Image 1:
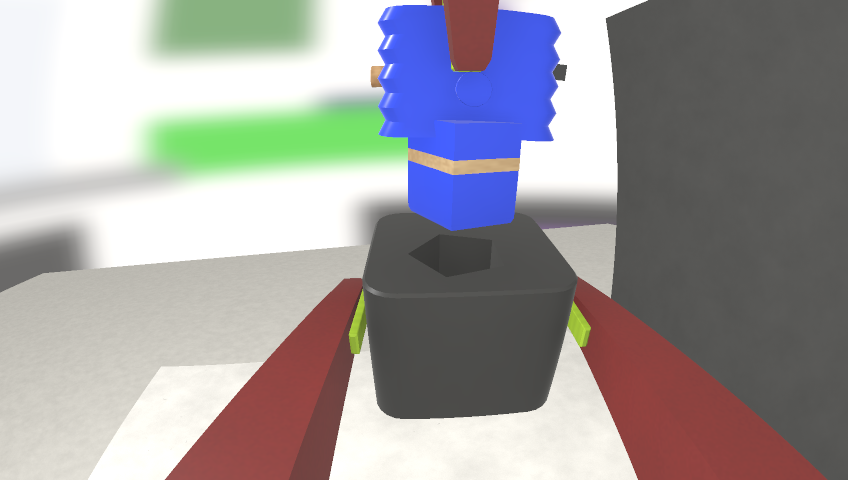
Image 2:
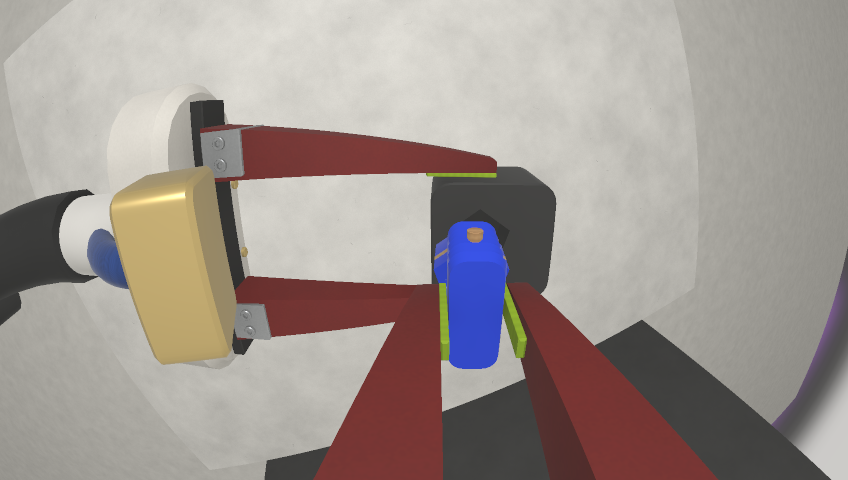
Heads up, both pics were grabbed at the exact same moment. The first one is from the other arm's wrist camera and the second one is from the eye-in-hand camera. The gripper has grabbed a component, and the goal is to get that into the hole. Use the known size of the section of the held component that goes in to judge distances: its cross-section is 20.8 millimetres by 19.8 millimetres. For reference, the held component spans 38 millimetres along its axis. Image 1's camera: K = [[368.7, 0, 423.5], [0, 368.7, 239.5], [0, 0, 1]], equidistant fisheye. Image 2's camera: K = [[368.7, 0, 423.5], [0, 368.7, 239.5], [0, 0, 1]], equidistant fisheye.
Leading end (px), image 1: (462, 210)
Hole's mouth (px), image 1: (458, 252)
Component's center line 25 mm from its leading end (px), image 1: (468, 83)
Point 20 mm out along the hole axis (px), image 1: (460, 165)
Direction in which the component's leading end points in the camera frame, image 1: [-0.01, 0.90, 0.44]
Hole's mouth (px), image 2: (479, 240)
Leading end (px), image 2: (468, 253)
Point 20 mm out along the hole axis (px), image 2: (485, 263)
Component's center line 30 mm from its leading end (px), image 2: (473, 301)
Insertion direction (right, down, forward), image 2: [0.04, -0.35, 0.94]
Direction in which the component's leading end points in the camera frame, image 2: [0.07, -0.37, 0.93]
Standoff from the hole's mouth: 12 mm
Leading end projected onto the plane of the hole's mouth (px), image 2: (465, 240)
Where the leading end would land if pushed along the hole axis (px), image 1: (460, 262)

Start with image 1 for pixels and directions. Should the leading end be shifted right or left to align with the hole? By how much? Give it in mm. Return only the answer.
Left, 1 mm

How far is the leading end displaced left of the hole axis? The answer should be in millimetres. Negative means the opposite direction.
-1

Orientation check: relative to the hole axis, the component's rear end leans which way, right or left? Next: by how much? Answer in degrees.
Right, 1°

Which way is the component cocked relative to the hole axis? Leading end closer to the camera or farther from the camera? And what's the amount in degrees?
Farther, 1°

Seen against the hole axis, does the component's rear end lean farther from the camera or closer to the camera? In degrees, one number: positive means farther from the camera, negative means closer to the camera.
-1

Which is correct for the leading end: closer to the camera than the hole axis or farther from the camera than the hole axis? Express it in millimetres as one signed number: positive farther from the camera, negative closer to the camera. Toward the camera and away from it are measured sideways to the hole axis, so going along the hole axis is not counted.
-5

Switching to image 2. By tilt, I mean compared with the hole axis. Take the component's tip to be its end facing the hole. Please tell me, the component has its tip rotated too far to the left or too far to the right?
Too far to the right.

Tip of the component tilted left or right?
Right
